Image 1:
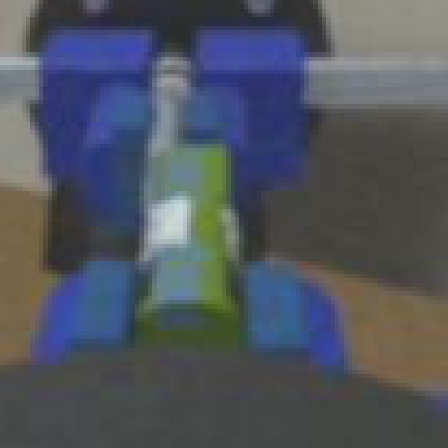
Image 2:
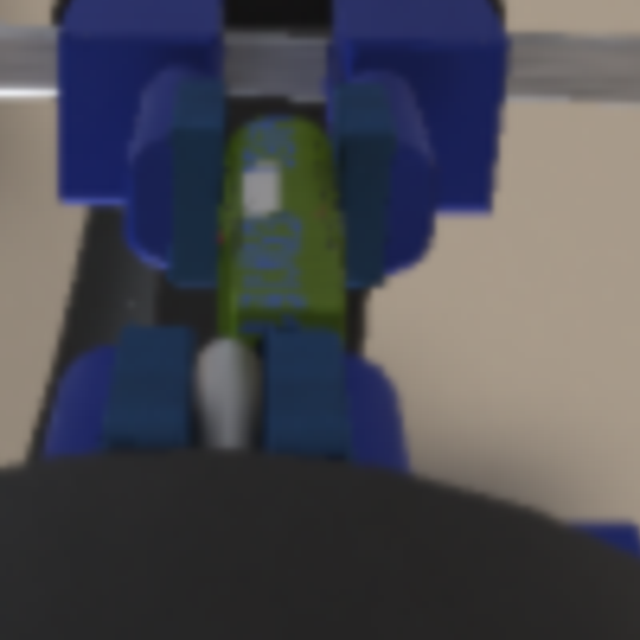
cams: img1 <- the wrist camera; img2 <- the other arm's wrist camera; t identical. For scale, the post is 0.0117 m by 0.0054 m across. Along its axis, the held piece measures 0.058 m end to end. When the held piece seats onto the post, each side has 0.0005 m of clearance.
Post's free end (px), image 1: (161, 188)
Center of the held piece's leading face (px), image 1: (193, 194)
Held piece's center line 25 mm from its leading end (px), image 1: (190, 255)
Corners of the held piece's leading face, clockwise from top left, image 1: (162, 144), (227, 145), (222, 243), (160, 242)
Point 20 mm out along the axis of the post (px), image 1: (156, 235)
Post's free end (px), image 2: (227, 402)
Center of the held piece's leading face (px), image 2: (284, 393)
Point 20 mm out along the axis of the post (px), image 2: (230, 315)
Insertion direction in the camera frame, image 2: [-0.10, 0.44, -0.89]
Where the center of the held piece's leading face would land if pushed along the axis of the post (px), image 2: (284, 400)
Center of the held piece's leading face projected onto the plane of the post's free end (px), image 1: (193, 191)
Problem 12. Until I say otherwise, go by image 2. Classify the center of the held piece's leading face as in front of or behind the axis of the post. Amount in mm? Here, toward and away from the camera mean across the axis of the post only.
0 mm
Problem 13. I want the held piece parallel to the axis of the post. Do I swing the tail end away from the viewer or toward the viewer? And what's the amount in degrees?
0°
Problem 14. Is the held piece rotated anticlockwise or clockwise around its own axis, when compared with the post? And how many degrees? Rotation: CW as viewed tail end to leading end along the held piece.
0°
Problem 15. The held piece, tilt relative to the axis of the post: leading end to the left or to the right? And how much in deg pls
0°
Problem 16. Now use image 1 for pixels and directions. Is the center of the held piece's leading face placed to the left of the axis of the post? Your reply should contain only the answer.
No
